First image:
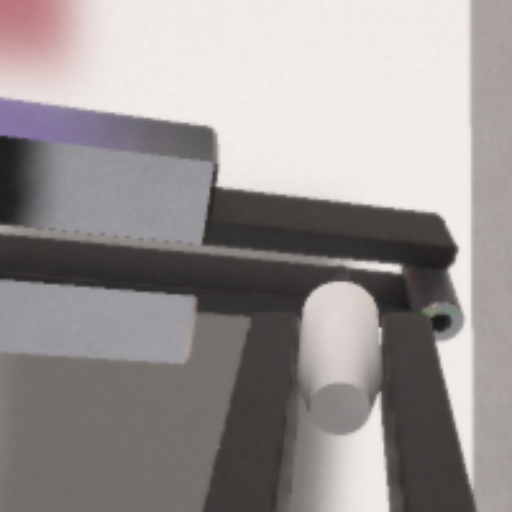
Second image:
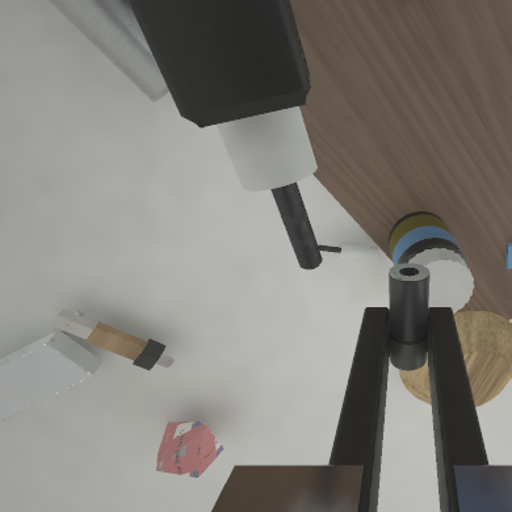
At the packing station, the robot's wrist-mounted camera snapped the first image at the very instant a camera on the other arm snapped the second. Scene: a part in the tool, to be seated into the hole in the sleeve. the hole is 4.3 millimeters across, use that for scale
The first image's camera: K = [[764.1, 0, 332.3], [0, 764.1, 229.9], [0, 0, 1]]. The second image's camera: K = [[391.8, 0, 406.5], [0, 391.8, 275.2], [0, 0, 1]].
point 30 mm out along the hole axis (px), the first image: (478, 451)
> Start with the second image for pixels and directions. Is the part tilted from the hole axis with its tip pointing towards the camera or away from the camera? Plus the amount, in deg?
away, 5.6°
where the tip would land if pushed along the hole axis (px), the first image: (335, 233)
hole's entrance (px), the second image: (409, 271)
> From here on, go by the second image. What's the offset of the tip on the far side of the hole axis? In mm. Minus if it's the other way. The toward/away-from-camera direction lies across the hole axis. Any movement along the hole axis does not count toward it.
-21
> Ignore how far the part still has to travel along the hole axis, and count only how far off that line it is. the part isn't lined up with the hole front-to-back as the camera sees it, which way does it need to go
back, away from the camera
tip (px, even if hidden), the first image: (340, 274)
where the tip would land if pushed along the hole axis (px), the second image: (319, 330)
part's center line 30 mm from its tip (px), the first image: (340, 378)
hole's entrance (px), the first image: (440, 322)
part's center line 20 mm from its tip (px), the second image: (263, 129)
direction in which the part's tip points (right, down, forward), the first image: [0.01, -0.34, 0.94]
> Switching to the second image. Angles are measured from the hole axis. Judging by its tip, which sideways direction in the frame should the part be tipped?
Left
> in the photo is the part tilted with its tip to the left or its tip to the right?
right
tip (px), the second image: (312, 265)
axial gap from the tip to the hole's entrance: 12 mm
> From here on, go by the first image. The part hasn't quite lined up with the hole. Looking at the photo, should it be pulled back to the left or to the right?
It should be pulled back to the right.
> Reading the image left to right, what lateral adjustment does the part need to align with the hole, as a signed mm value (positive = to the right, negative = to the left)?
+14 mm
